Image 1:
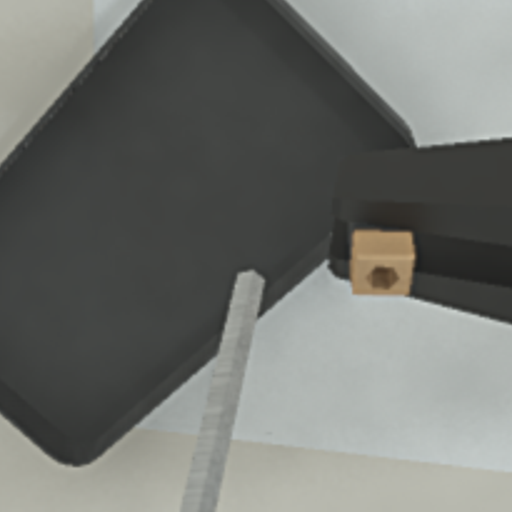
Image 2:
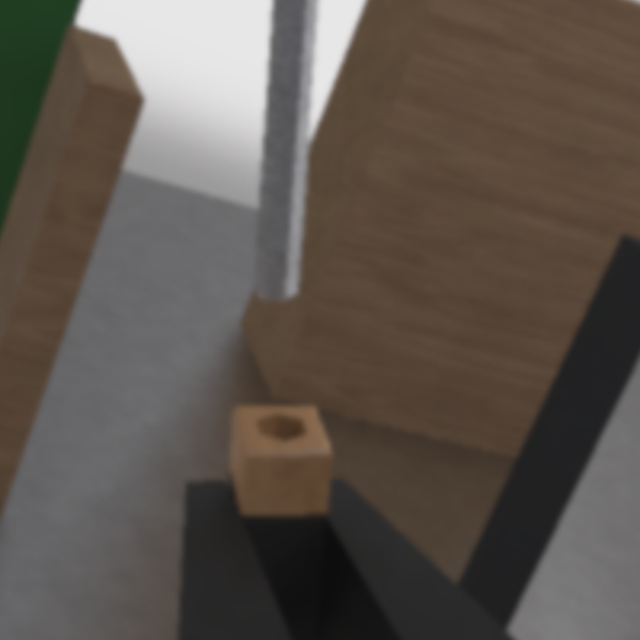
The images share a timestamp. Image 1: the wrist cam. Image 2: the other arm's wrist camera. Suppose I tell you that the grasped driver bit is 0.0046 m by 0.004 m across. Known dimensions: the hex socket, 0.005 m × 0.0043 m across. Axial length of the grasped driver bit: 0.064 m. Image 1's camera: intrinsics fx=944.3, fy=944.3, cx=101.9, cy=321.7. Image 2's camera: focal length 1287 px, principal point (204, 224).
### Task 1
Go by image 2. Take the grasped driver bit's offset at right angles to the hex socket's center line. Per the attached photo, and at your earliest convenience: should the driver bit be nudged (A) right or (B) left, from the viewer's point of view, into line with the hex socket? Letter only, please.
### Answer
A

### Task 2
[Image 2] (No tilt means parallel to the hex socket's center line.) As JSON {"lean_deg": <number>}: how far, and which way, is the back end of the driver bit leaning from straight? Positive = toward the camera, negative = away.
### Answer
{"lean_deg": -6}

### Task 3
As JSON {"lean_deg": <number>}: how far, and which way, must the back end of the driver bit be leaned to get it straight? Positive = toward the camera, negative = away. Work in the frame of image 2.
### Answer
{"lean_deg": 6}

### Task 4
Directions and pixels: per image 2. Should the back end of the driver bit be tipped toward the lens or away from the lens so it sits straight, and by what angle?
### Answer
Toward the lens, 6°

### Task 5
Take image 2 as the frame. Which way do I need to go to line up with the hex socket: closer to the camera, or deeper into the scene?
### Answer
Closer to the camera.

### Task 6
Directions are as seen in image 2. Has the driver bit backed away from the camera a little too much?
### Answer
Yes

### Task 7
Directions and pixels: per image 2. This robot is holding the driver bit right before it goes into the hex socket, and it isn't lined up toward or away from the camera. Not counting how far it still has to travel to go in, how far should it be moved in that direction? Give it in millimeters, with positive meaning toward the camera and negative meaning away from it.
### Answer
+19.6 mm

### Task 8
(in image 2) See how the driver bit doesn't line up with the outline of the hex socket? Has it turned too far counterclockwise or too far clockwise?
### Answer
counterclockwise
